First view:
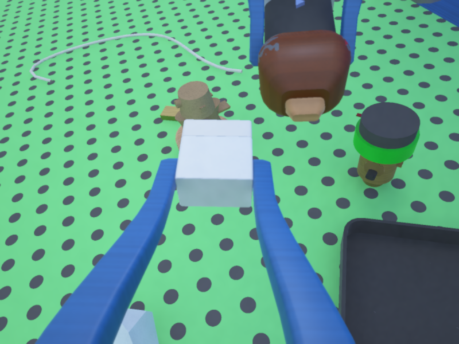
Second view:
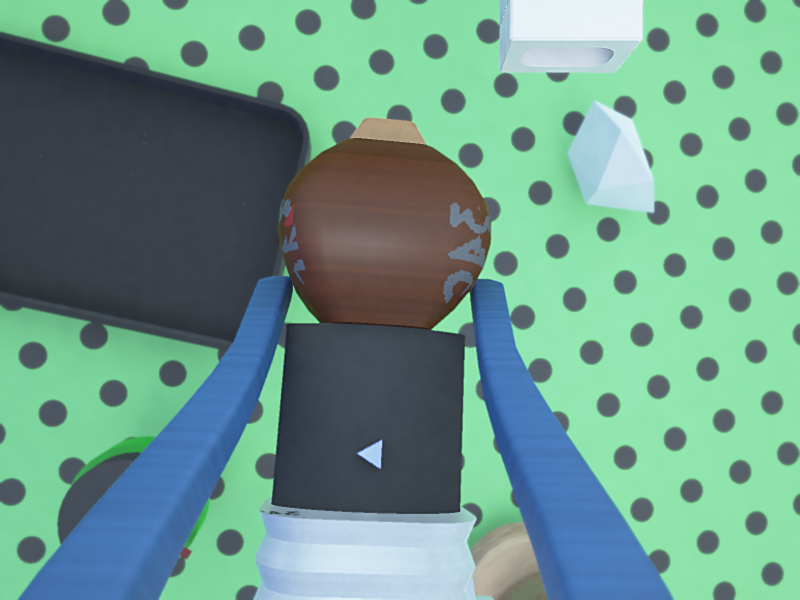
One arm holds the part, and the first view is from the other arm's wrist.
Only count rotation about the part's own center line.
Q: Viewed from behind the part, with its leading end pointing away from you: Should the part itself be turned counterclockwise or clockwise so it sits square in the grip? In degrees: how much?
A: counterclockwise, 7°
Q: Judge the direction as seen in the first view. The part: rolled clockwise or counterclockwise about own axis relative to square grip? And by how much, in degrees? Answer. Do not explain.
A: counterclockwise, 7°
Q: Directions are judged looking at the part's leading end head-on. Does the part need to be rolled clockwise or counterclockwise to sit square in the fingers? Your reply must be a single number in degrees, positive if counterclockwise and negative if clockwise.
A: -7
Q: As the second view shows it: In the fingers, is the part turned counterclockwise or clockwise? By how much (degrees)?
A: clockwise, 7°
